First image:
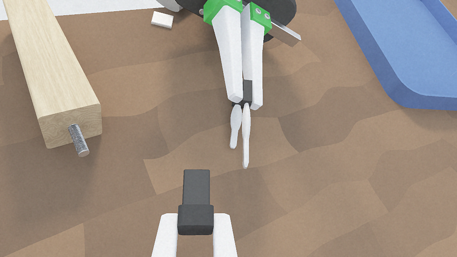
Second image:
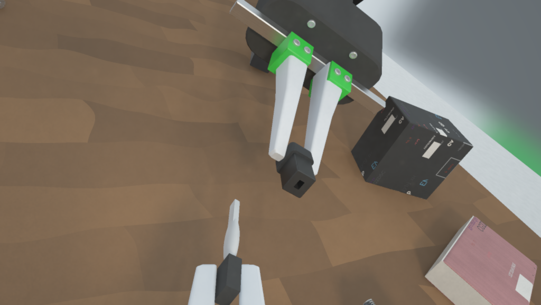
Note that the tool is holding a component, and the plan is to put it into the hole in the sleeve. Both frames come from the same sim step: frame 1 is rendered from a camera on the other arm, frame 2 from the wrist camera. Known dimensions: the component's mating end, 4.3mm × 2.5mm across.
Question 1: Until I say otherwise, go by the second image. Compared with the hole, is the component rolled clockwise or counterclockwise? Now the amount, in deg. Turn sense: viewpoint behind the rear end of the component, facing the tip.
Can't tell exactly from this view: somewhere between 19.0 degrees clockwise and 12.0 degrees counterclockwise. A closer look or another angle would help.

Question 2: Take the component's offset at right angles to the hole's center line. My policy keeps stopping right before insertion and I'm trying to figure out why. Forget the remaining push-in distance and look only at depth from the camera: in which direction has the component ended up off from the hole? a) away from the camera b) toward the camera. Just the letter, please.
b

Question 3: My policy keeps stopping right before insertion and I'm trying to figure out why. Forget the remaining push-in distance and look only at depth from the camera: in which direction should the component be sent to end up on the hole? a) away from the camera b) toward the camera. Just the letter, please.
a

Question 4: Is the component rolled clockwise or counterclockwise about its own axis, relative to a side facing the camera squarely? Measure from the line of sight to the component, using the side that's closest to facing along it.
Clockwise

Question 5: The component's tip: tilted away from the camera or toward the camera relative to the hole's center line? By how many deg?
4.2 degrees away

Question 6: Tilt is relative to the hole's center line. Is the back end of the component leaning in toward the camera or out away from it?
toward

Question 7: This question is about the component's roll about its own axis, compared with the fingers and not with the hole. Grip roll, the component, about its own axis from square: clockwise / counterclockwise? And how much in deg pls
Can't tell exactly from this view: somewhere between 48.0 degrees clockwise and 16.0 degrees clockwise. A closer look or another angle would help.
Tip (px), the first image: (245, 167)
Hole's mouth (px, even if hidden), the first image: (196, 175)
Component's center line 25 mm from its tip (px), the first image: (246, 125)
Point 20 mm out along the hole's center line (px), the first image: (197, 135)
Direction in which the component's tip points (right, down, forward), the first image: [-0.04, 0.87, -0.49]
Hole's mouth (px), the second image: (299, 184)
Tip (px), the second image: (235, 201)
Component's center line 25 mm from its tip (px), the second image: (231, 238)
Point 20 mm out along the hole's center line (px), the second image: (305, 212)
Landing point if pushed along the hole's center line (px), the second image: (235, 186)
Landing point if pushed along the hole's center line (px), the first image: (246, 189)

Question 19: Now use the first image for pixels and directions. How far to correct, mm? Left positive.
23.1 mm

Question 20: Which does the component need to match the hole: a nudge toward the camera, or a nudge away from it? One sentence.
It needs a nudge toward the camera.

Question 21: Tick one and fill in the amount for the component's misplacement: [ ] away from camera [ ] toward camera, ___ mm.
Away from camera, 18.8 mm
